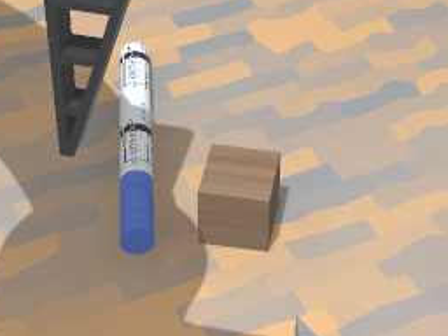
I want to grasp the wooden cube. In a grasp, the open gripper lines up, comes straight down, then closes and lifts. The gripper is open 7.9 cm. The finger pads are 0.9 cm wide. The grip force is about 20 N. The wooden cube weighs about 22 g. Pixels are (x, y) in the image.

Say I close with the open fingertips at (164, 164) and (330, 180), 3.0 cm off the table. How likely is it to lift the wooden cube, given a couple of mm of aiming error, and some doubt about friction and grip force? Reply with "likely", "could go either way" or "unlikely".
likely
